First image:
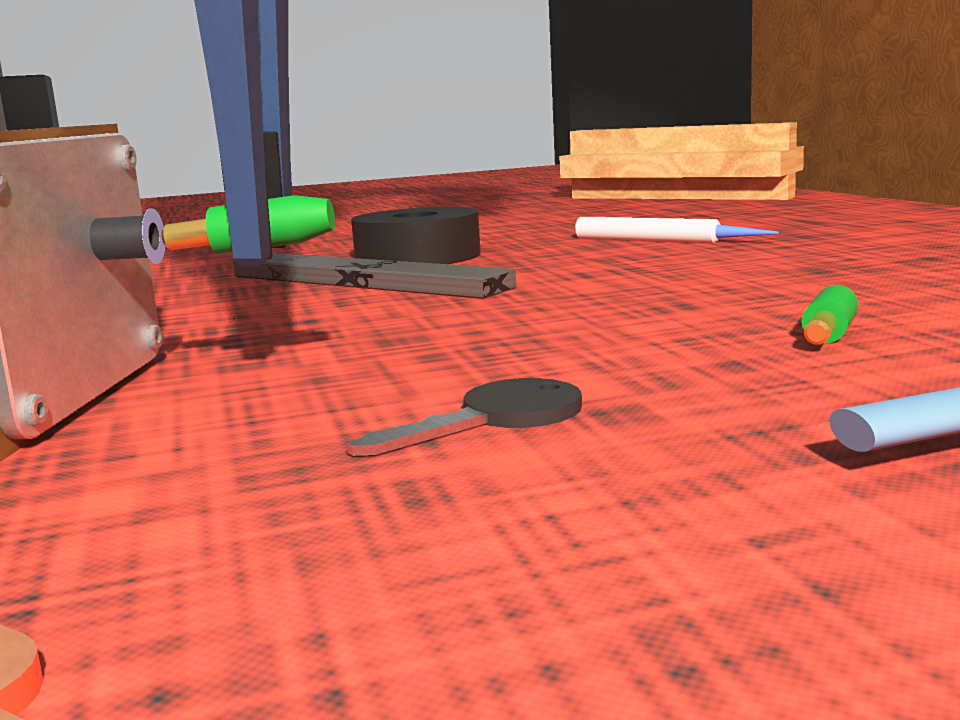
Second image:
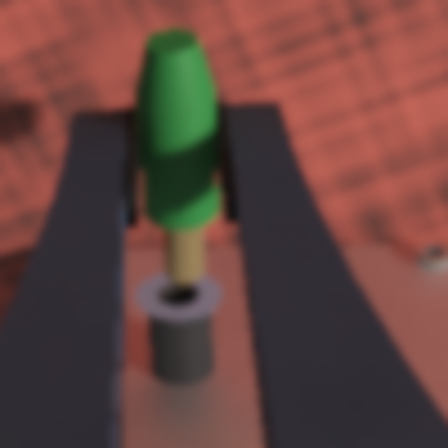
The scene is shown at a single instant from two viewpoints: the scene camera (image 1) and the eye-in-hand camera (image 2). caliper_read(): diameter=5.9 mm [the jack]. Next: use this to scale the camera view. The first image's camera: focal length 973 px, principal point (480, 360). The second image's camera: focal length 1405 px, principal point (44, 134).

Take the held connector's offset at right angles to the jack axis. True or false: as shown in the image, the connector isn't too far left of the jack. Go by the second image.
True

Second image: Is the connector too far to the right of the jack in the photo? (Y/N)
Y

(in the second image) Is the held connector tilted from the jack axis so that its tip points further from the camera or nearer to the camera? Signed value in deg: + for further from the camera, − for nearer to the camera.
5

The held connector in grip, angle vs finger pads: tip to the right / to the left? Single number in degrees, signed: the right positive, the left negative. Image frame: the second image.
0
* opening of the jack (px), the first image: (153, 236)
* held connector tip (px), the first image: (165, 237)
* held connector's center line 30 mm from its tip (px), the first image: (302, 218)
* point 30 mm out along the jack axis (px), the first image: (291, 229)
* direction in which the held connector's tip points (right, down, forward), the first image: [-0.99, 0.12, 0.10]
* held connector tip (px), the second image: (184, 275)
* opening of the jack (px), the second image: (178, 294)
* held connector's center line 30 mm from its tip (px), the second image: (173, 84)
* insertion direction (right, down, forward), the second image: [0.09, 0.89, 0.45]
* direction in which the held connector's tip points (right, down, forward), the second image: [0.10, 0.85, 0.53]
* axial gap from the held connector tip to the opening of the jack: 2.9 mm
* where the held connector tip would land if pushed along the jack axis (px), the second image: (185, 293)
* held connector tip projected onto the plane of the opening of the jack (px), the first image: (152, 238)
